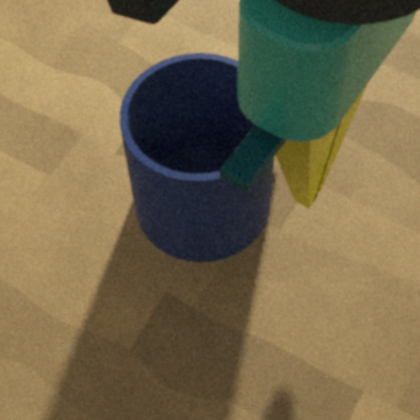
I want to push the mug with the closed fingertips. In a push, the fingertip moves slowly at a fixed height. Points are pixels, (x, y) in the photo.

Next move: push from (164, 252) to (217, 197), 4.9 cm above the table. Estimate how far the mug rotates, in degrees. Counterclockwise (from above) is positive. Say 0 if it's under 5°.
18
